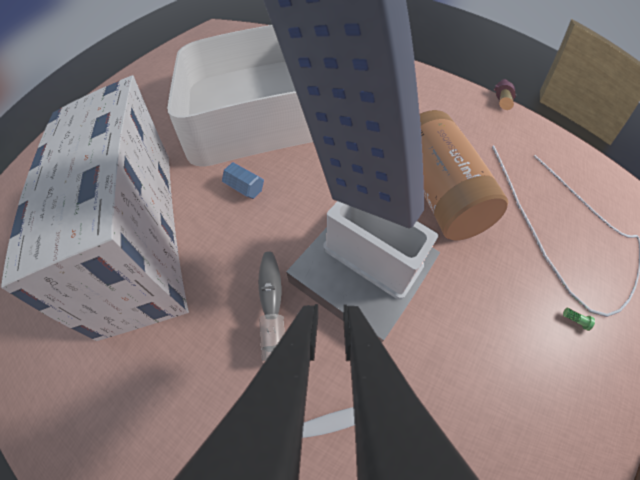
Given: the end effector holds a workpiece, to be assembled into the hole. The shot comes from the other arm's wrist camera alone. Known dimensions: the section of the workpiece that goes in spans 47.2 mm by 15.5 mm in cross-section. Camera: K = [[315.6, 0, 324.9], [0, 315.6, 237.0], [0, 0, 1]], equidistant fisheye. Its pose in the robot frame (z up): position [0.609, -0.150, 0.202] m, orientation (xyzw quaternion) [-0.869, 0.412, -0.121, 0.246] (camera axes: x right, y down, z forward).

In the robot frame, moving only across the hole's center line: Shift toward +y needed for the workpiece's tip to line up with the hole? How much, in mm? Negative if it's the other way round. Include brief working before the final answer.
Move to the right ≈ 6.2 mm, along [0.38, -0.93, 0.00]
Move away from the viewer ≈ 5.1 mm, along [0.93, 0.38, 0.00]
y: 6.2 × -0.93 + 5.1 × 0.38 = -3.8 mm
=> -3.8

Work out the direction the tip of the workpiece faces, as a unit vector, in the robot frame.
[0.07, -0.27, -0.96]

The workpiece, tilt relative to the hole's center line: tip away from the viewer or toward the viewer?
Toward

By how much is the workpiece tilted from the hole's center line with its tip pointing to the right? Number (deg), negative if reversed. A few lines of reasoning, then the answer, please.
Tip at [376, 203]
50 mm back along its center line: [358, 117]
If it were straight, that would be at [393, 123]
The difference has a component of 35.5 px to the left
At about 2.58 px/mm, that's 35.5 / 2.58 = 13.8 mm
Its rear end leans asin(13.8 / 50) = 16° that way, so its tip points to the right
=> +16

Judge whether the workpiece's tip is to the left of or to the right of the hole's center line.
Left

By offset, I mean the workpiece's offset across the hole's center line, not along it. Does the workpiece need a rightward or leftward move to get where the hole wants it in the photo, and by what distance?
Rightward, 6.2 mm

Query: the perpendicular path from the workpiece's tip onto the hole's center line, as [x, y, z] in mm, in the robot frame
[7.0, -3.8, 0.0]

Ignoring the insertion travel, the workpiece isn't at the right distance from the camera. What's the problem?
It's too close to the camera.

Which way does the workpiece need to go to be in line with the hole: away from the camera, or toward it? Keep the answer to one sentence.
It needs to go away from the camera.
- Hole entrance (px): [383, 224]
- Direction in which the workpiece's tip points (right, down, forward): [0.24, 0.61, 0.76]
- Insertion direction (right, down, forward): [-0.01, 0.53, 0.85]
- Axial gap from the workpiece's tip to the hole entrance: 22.7 mm
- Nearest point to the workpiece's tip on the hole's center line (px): [390, 199]
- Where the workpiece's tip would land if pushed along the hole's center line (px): [370, 228]
